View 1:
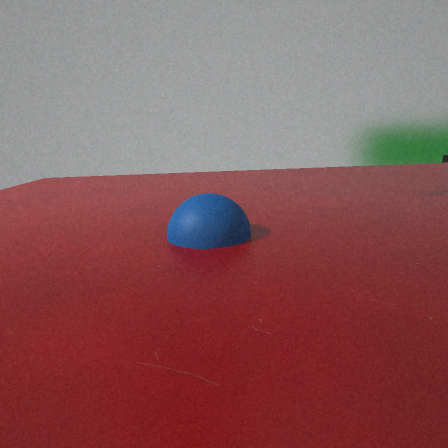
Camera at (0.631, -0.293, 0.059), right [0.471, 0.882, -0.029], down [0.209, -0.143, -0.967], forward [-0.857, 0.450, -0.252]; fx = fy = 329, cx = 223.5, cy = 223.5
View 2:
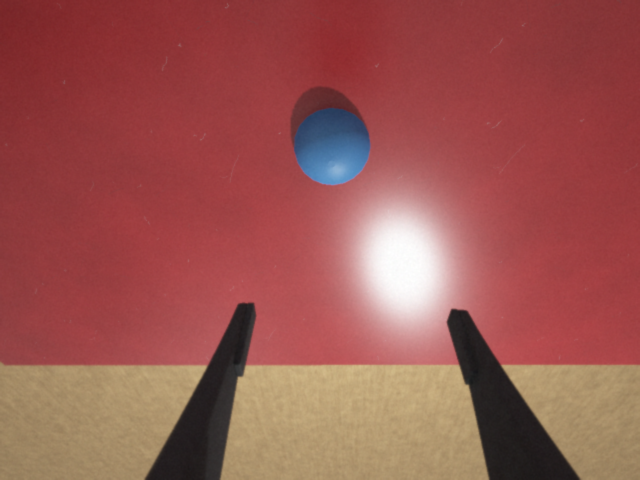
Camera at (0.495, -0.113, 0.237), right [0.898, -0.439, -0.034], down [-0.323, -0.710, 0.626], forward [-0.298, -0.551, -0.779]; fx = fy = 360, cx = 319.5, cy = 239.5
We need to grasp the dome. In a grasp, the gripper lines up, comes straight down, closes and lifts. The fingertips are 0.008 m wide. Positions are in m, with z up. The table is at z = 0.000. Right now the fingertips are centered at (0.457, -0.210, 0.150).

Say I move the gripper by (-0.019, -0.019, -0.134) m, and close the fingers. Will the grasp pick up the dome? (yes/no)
no

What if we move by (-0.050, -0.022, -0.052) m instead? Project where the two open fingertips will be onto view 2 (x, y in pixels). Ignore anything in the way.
(218, 284) and (345, 287)

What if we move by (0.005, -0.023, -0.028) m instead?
(301, 288) and (455, 293)

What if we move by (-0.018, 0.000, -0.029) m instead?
(233, 269) and (392, 273)

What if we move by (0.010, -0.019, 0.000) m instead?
(302, 331) and (485, 337)
